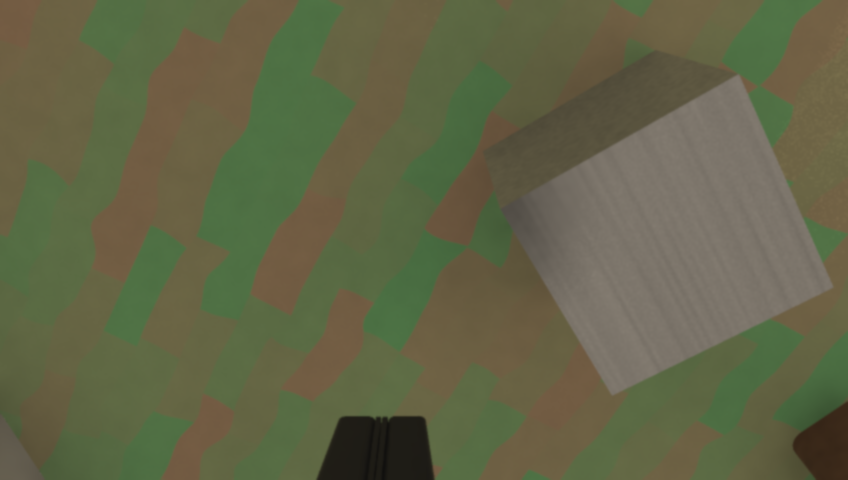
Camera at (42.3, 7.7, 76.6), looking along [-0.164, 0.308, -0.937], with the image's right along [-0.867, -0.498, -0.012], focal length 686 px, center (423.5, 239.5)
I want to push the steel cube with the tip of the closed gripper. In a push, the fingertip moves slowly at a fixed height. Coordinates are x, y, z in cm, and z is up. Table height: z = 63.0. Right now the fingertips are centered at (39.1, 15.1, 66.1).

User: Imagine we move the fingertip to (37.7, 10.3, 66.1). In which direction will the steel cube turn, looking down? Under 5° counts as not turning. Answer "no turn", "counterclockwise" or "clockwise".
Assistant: no turn
